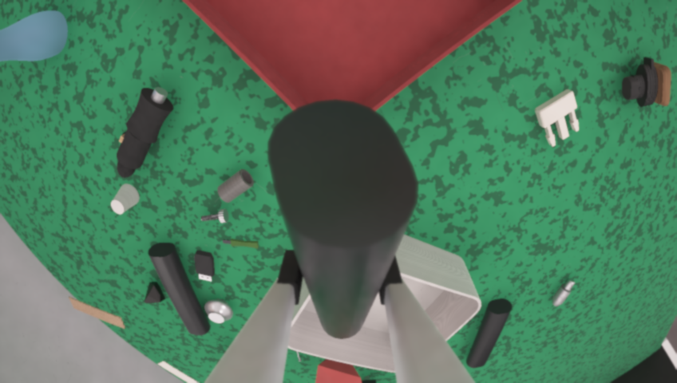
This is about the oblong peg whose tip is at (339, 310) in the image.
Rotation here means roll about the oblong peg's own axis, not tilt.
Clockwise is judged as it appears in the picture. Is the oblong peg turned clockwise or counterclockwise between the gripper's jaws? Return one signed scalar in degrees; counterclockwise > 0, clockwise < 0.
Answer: 17
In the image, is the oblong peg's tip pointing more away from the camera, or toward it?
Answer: Away
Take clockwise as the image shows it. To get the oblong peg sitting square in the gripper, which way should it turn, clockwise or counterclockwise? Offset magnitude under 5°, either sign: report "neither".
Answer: Clockwise
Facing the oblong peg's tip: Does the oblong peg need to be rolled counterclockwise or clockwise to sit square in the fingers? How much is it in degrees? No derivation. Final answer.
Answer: Counterclockwise, 17°
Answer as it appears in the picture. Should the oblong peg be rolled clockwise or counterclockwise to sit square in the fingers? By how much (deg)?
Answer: Clockwise, 17°
